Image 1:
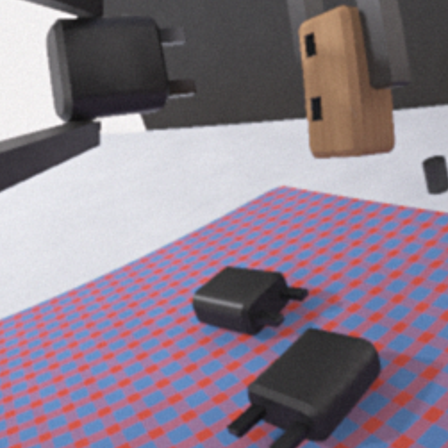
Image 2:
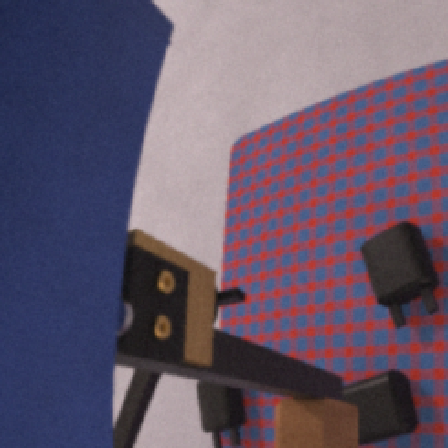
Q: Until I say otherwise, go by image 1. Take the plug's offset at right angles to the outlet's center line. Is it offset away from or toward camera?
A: Away
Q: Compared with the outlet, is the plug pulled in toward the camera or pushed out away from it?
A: Pushed out
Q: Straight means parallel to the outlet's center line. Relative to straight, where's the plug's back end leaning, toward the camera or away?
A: It's leaning toward the camera.
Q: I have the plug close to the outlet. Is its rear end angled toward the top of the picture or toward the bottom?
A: Bottom
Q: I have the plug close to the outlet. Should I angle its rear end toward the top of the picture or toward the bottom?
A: Top
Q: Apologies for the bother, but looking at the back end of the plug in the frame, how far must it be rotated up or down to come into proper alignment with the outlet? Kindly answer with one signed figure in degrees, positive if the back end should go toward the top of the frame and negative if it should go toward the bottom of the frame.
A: +5°
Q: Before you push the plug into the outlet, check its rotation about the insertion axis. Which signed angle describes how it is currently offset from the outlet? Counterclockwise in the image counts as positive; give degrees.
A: +4°
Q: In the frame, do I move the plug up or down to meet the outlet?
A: down
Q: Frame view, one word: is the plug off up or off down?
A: up
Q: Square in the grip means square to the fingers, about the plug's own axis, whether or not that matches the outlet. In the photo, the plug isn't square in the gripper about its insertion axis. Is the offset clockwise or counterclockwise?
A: Counterclockwise
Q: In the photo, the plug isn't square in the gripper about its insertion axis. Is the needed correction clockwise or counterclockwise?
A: Clockwise
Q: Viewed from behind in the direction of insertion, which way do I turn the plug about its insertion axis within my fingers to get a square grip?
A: Clockwise
